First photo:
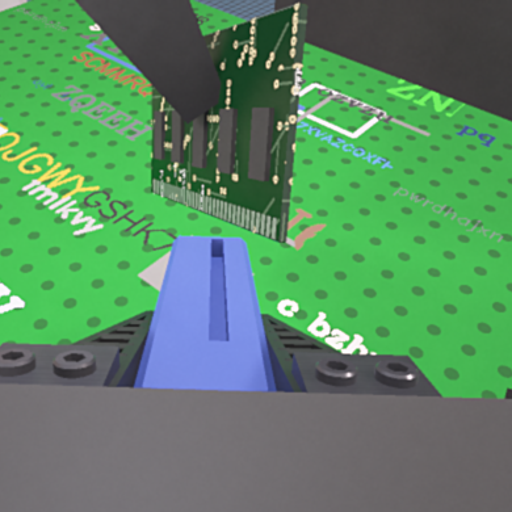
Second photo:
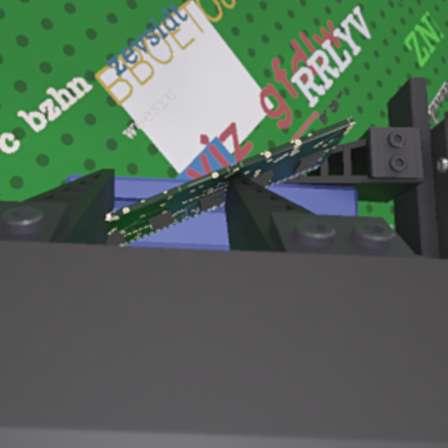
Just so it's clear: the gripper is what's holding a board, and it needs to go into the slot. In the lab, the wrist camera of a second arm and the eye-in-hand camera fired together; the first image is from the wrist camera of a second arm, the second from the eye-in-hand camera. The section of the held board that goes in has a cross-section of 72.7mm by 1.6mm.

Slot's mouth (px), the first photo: [217, 276]
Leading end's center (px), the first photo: [202, 211]
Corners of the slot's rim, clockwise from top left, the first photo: [211, 238], [223, 239], [229, 341], [208, 340]
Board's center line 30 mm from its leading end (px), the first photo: [207, 70]
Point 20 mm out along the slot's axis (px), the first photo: [220, 197]
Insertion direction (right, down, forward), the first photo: [-0.03, 0.92, 0.39]
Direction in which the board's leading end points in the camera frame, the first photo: [-0.04, 0.94, 0.33]
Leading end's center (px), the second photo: [207, 209]
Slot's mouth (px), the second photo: [189, 206]
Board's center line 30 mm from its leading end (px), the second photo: [208, 184]
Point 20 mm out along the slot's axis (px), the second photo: [192, 192]
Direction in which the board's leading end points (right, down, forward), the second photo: [0.03, 0.26, 0.97]
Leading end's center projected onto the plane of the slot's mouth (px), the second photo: [202, 219]
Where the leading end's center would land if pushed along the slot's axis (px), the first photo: [200, 282]
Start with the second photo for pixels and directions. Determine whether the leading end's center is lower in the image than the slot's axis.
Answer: Yes
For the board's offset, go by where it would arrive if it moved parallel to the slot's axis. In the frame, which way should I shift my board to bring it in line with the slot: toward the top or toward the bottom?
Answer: top
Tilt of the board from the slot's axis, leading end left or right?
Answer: Right
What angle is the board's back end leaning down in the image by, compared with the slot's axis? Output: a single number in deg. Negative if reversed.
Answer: -1
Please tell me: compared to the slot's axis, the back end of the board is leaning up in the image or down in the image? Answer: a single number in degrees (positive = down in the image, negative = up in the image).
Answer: -1
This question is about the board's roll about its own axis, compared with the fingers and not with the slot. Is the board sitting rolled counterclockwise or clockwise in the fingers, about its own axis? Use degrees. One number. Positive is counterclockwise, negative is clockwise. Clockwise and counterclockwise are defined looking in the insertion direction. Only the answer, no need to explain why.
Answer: 24
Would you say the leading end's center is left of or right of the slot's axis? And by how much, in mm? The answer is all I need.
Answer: Right, 4.5 mm
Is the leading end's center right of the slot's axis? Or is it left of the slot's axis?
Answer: Right
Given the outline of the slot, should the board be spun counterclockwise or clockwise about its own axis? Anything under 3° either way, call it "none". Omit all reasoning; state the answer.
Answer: Clockwise
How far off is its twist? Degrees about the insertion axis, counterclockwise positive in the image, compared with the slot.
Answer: +24
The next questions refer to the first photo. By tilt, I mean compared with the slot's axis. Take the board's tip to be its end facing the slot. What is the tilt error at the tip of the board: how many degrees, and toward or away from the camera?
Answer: 4° toward the camera
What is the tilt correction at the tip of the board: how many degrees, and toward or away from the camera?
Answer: 4° away from the camera
